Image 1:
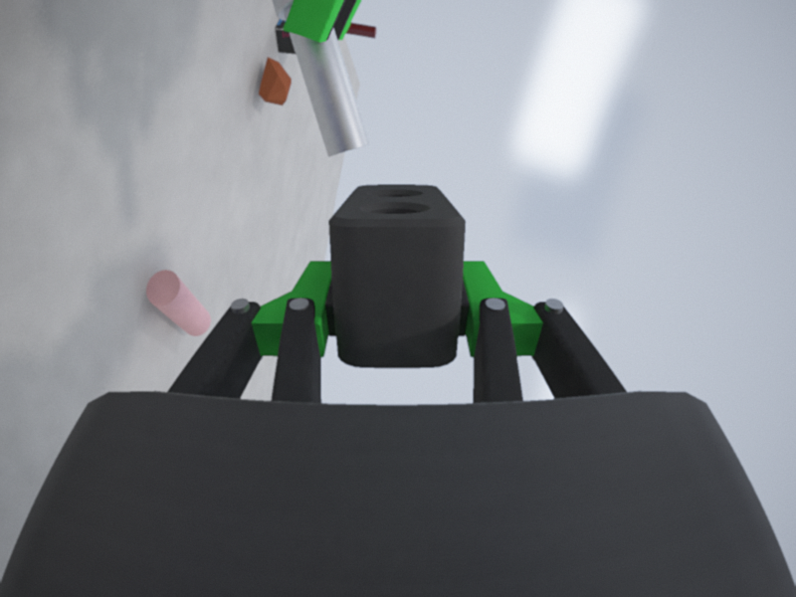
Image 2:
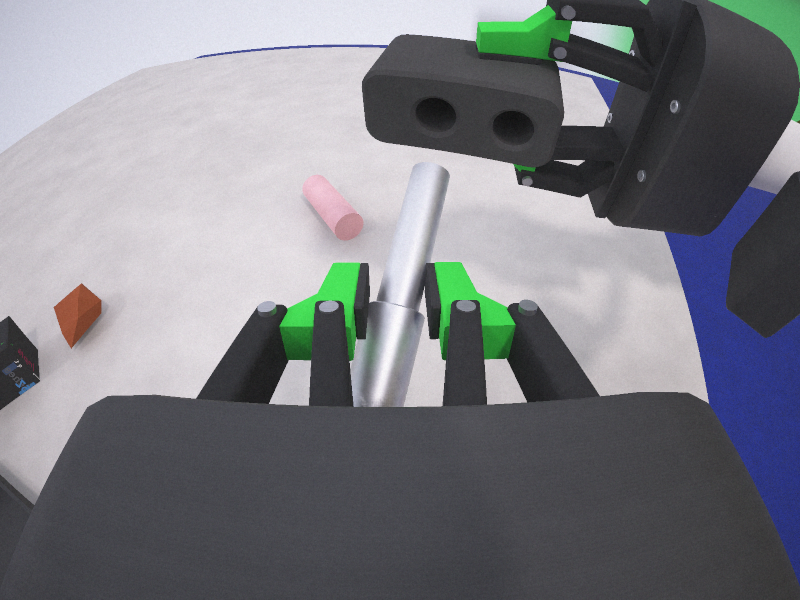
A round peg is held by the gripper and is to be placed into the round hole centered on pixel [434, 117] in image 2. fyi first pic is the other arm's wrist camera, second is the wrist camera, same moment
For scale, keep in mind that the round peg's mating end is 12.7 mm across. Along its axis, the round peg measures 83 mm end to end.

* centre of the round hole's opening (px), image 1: x=395, y=192
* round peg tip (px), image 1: x=349, y=150
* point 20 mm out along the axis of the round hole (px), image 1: x=395, y=127
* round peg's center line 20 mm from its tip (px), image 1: x=329, y=87
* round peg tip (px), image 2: x=431, y=173
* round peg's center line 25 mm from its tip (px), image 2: x=414, y=240
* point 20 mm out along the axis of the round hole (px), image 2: x=421, y=152
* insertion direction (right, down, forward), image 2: [0.25, -0.84, 0.49]
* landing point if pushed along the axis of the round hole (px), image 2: x=438, y=150
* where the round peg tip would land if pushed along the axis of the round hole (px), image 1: x=350, y=194
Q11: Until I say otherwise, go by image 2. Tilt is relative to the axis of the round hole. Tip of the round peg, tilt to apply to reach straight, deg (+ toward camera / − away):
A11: -16°
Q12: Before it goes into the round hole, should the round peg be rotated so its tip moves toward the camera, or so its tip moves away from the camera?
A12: It should be rotated so its tip moves away from the camera.
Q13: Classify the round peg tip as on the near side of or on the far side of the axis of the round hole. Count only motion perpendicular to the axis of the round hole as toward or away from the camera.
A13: far side
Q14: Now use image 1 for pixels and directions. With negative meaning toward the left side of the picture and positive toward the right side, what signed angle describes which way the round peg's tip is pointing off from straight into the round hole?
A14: +16°
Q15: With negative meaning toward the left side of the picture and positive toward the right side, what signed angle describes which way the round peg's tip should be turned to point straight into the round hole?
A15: -16°
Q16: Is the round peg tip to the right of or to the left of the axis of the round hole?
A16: left
